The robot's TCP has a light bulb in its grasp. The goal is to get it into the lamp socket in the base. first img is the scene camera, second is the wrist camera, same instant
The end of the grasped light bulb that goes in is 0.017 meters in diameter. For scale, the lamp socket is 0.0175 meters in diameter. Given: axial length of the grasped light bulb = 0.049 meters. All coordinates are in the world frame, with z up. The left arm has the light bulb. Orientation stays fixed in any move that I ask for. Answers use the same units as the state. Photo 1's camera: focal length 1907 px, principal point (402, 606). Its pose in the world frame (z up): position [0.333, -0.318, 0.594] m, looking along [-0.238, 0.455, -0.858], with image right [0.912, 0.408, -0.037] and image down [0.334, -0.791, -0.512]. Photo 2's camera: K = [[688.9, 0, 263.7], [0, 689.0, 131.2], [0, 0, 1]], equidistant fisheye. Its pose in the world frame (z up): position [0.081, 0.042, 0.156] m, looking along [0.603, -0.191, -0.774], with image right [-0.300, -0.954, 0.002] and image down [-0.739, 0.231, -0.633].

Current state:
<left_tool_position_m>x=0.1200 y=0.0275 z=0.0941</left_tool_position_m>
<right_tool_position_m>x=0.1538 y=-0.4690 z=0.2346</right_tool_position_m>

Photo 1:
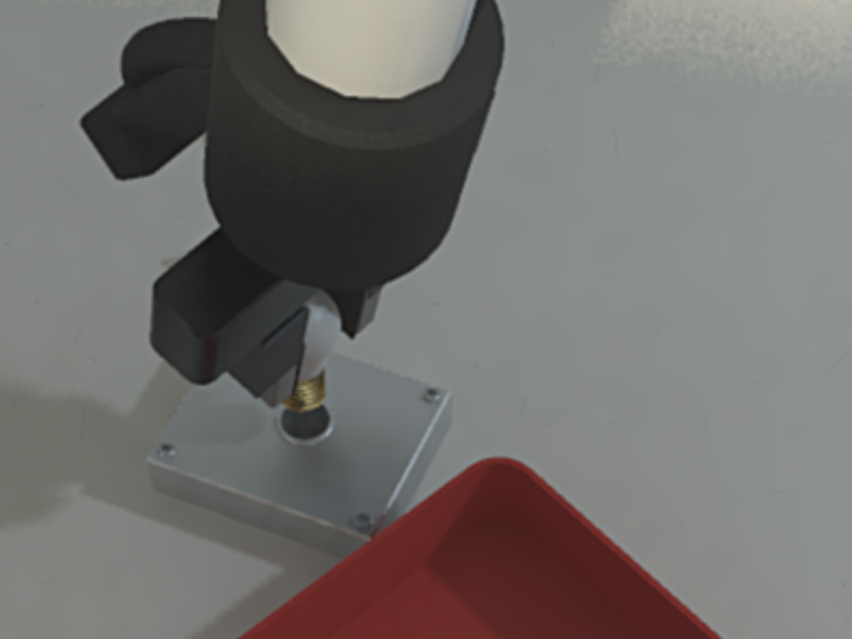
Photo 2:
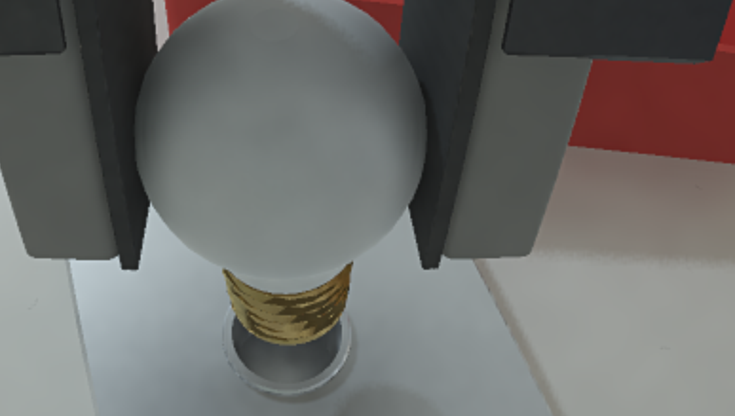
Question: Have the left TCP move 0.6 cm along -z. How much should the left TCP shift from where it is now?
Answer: x=0.0000 y=0.0000 z=-0.0060

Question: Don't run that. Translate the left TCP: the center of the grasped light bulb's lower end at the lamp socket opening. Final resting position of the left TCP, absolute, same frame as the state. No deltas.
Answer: x=0.1200 y=0.0274 z=0.0797
